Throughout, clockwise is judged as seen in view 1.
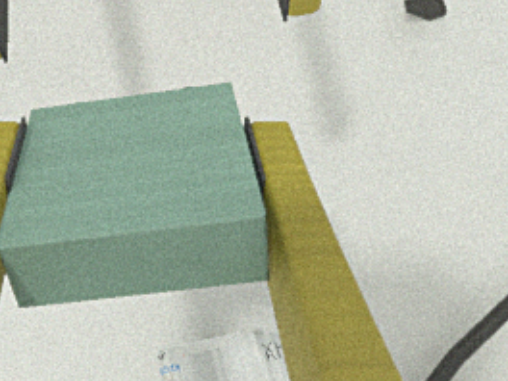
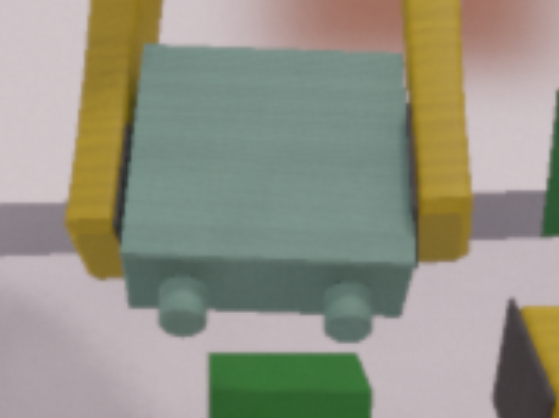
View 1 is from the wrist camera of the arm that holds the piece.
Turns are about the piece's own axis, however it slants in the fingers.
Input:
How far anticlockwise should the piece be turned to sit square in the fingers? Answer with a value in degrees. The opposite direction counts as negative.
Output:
-9
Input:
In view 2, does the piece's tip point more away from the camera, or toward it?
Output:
toward
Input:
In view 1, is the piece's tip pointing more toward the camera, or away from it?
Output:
away
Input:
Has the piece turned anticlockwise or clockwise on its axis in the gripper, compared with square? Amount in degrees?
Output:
9° anticlockwise
